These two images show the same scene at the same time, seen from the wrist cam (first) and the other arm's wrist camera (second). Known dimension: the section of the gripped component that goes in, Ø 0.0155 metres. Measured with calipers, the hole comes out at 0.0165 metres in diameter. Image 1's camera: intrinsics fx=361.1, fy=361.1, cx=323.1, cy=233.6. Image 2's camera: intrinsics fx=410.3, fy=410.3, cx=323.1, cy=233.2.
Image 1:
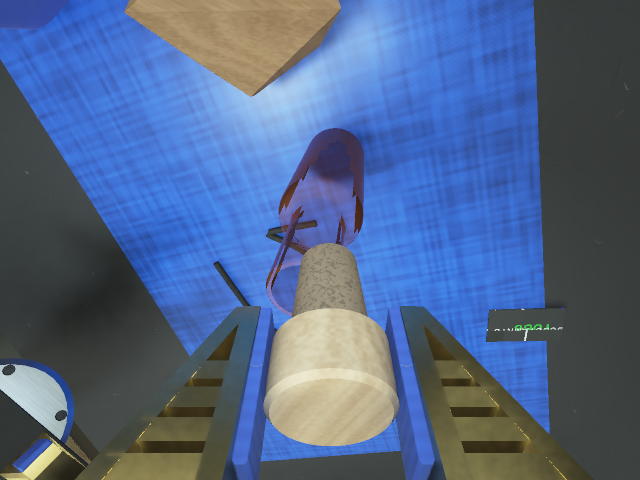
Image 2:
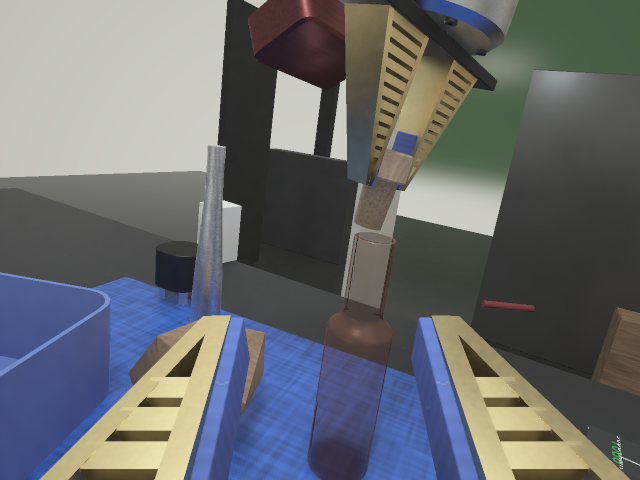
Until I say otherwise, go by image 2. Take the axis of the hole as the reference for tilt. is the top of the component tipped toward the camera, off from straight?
no
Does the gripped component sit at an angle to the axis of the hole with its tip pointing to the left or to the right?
Left
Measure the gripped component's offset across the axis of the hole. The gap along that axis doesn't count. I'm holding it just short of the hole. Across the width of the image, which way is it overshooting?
To the left.
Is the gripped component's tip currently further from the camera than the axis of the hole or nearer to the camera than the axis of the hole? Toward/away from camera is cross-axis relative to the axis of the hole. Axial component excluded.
Further
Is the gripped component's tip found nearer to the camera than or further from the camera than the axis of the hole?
Further
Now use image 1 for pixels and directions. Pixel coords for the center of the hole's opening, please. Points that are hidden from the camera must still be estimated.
[301, 291]
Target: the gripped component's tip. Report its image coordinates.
[328, 265]
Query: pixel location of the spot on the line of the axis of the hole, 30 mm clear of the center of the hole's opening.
[277, 387]
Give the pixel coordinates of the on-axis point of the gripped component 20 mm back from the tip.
[329, 330]
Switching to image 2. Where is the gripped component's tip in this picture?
[367, 225]
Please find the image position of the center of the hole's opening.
[375, 237]
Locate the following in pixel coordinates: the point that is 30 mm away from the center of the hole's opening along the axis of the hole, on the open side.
[386, 172]
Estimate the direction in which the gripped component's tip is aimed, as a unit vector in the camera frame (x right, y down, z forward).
[-0.28, 0.93, 0.23]
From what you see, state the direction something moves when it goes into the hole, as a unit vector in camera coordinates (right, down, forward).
[-0.13, 0.96, 0.25]
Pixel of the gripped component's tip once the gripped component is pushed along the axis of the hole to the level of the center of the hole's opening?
[366, 230]
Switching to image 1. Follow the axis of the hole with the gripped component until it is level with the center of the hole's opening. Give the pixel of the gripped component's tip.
[329, 260]
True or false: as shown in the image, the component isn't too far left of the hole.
True
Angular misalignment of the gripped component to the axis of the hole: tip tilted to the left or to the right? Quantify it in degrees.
7° left
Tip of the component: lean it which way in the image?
Right
